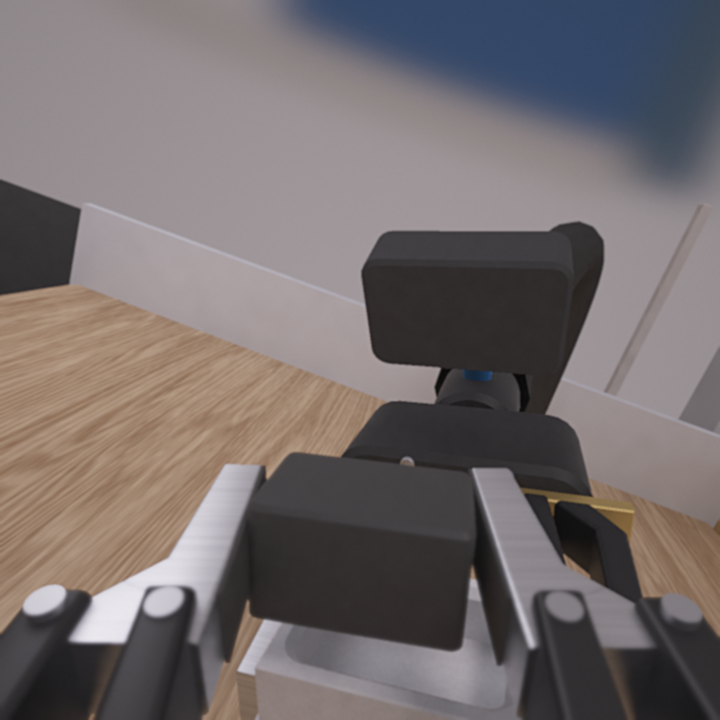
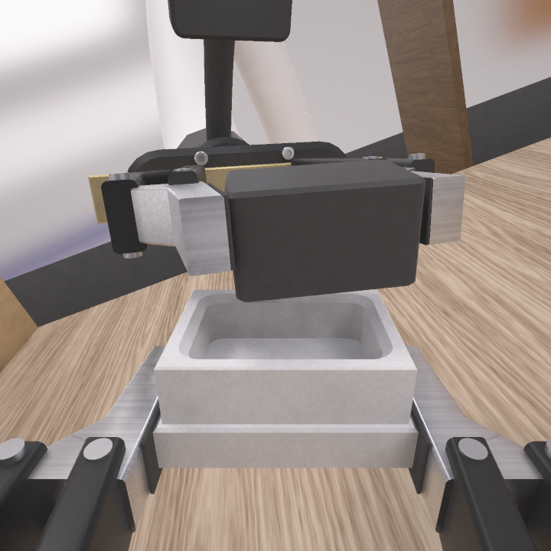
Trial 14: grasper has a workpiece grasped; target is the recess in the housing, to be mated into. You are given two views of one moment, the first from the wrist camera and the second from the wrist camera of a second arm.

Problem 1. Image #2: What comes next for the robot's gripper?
Swing the workpiece's tail end 3° right and 3° farther from the camera, pivoting on its leading end. Turn it 7° clockwise, as seen from its tail end. Shift the workpiece 7.2 mm left and 5.4 mm closer to the camera. Then slide it straight in.
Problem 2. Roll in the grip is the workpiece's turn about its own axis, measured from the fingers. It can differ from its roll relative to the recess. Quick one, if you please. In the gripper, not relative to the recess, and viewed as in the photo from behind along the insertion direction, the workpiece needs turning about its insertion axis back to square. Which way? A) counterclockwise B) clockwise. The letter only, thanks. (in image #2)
A
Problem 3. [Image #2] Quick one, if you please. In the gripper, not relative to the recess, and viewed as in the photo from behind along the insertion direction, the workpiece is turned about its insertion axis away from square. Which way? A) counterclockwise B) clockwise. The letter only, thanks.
B
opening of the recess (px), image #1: (406, 624)
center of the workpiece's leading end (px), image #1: (362, 593)
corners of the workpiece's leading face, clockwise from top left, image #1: (289, 547), (457, 572), (457, 653), (251, 617)
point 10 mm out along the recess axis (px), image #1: (407, 581)
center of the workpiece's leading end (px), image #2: (318, 272)
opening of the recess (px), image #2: (285, 321)
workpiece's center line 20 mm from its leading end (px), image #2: (317, 183)
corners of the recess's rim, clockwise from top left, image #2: (207, 296), (363, 296), (387, 353), (184, 353)
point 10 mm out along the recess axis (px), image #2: (285, 280)
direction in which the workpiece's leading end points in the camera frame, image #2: [0.05, 0.90, 0.43]
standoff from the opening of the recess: 9.8 mm
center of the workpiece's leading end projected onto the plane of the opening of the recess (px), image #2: (317, 310)
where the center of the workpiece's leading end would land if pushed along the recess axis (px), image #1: (363, 635)
